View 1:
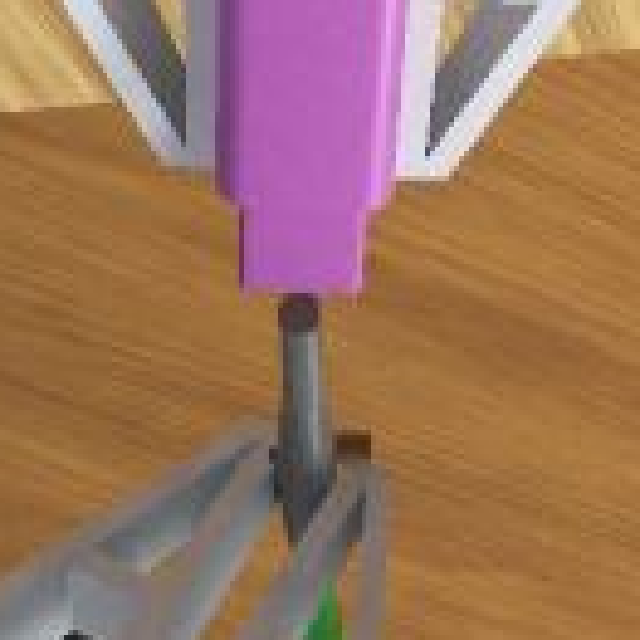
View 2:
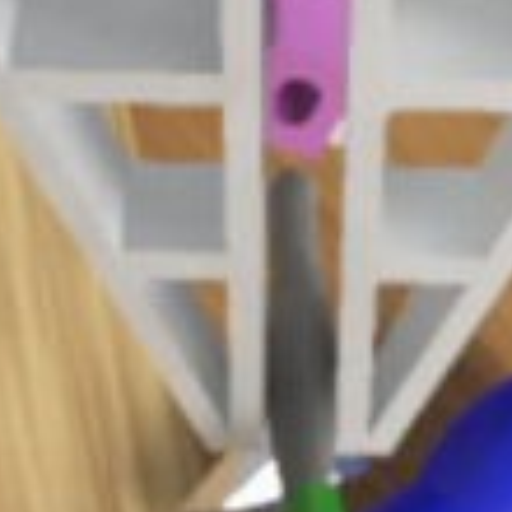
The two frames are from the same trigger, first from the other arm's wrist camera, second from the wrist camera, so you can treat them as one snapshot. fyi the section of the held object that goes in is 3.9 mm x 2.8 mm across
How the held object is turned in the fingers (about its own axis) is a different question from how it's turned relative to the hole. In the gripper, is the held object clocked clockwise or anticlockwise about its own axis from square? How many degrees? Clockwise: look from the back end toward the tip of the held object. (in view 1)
28° clockwise
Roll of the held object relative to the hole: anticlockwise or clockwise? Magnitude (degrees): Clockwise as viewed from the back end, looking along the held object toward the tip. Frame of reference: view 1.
3° clockwise
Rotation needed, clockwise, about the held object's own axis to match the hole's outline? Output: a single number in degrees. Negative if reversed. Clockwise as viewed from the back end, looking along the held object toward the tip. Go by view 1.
-3
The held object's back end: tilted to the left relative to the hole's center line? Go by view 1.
no
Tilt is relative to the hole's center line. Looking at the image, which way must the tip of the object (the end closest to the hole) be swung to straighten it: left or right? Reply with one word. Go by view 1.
right
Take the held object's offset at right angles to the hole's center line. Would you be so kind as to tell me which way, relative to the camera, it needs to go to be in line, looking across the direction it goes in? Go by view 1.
Toward the camera
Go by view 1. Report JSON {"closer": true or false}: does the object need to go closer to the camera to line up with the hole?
{"closer": true}
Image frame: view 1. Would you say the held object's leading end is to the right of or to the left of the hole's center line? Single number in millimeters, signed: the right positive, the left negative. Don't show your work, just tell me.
0.1
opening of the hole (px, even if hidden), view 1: (301, 240)
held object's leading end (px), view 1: (299, 312)
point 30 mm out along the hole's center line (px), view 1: (289, 506)
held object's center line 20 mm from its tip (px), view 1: (308, 483)
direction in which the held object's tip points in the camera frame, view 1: [-0.01, -0.68, -0.73]
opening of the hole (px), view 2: (295, 102)
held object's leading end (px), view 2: (288, 186)
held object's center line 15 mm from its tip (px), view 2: (297, 333)
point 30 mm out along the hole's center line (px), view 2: (289, 385)
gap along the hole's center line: 8.6 mm
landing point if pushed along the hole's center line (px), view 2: (290, 113)
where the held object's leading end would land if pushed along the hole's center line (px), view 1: (303, 228)
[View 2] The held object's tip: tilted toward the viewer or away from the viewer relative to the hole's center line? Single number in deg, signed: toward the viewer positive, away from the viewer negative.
2
